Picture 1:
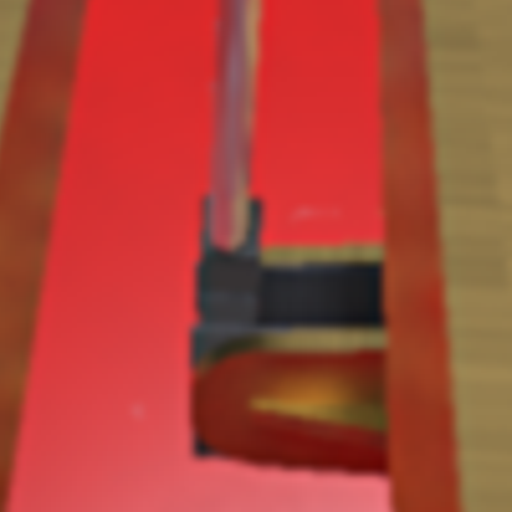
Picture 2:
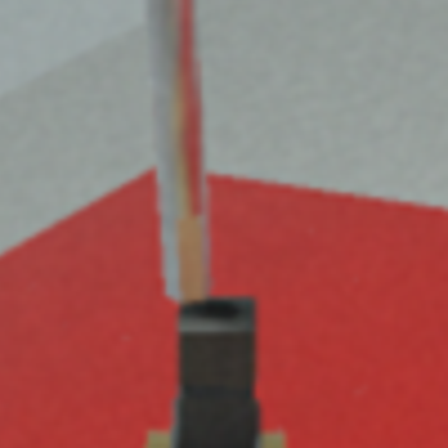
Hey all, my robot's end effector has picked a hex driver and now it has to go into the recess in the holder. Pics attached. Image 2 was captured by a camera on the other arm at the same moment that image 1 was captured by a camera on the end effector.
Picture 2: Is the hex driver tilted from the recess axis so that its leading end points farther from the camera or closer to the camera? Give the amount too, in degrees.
0.2 degrees closer
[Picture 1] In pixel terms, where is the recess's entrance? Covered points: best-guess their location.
(232, 222)
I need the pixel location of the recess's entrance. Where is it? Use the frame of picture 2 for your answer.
(217, 310)
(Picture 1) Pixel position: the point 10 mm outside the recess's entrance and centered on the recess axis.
(235, 166)
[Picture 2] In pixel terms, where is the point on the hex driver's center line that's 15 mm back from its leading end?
(181, 163)
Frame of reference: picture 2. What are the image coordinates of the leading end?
(189, 294)
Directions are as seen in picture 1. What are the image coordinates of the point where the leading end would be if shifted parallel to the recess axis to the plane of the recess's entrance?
(227, 243)
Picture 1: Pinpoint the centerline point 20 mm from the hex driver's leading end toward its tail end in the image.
(233, 124)
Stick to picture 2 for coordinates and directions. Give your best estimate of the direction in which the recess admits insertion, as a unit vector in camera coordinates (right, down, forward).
[0.00, 0.89, 0.45]
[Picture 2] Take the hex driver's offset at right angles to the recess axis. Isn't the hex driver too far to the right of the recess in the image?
No
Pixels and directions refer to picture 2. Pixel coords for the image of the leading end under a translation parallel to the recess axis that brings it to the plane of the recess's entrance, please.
(189, 308)
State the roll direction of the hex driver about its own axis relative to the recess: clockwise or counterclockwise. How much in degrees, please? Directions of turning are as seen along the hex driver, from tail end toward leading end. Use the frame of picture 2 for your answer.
Can't tell exactly from this view: probably between 9.0 degrees clockwise and 21.0 degrees counterclockwise. I'd look again from closer, or from another side.
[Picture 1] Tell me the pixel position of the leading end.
(227, 234)
